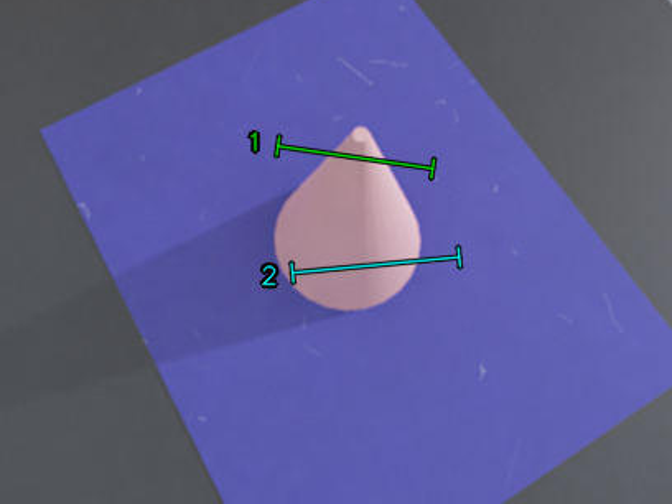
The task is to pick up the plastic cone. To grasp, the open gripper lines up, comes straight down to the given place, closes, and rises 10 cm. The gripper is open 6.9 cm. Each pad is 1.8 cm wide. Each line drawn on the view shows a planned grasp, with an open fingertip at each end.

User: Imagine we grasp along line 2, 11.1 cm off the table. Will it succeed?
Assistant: No
